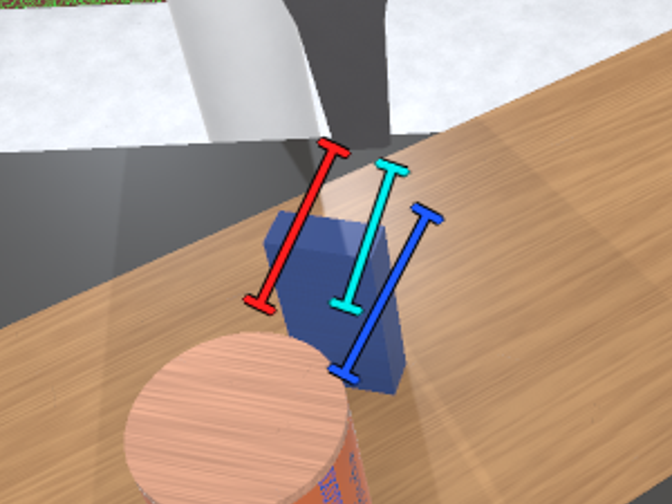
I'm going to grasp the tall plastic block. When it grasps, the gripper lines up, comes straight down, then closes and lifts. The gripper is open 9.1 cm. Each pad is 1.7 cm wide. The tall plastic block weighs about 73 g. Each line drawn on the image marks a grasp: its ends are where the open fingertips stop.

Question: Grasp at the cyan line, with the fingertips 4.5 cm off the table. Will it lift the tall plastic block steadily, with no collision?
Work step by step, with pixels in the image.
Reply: Open fingertips: (345, 306) and (392, 167)
Way in: a finger hits the tall plastic block at (314, 230).
Answer: No.
